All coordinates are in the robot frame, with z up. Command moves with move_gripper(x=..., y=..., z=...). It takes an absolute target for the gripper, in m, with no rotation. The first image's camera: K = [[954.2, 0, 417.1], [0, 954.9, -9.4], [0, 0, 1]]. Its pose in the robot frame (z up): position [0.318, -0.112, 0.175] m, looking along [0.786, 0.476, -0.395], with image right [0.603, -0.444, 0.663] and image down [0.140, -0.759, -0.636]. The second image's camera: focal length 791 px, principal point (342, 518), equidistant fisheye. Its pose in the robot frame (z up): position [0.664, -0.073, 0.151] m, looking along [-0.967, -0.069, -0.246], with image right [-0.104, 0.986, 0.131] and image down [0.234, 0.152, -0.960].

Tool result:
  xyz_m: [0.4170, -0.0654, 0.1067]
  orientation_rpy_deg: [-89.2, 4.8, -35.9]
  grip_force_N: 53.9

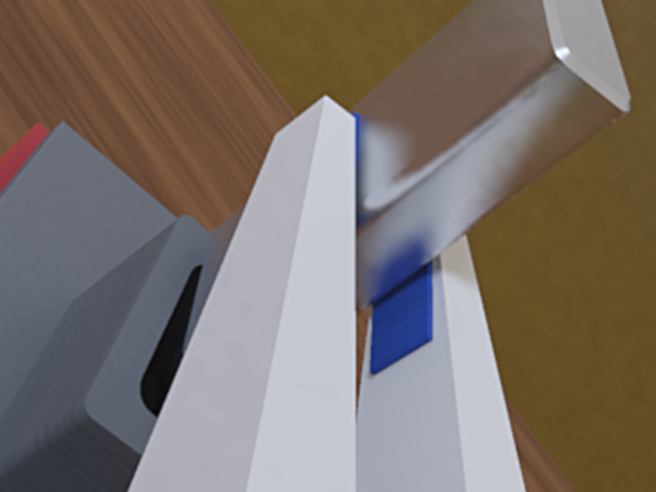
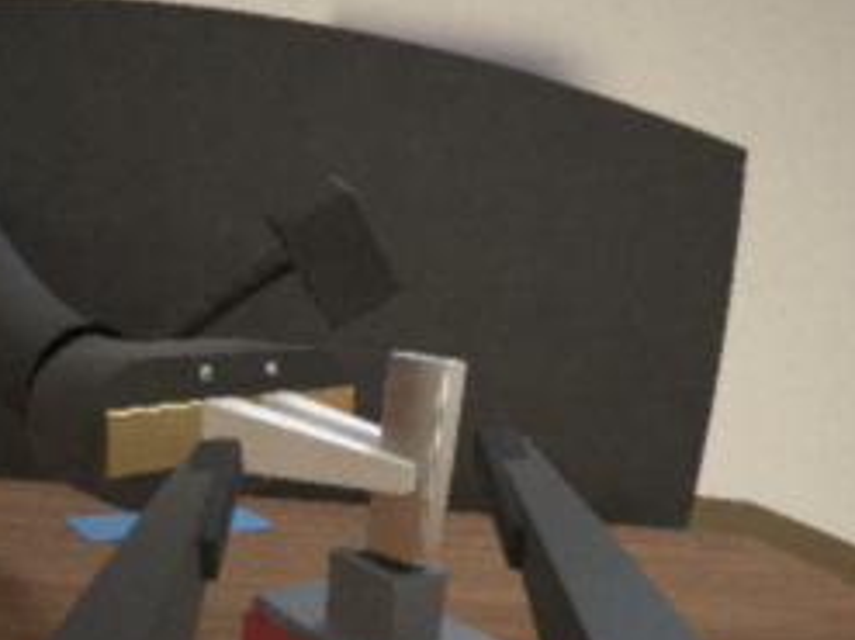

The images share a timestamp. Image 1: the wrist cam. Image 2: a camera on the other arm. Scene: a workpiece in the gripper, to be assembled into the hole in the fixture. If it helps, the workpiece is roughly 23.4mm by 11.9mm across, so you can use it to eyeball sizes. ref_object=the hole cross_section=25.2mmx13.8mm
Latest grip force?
53.9 N
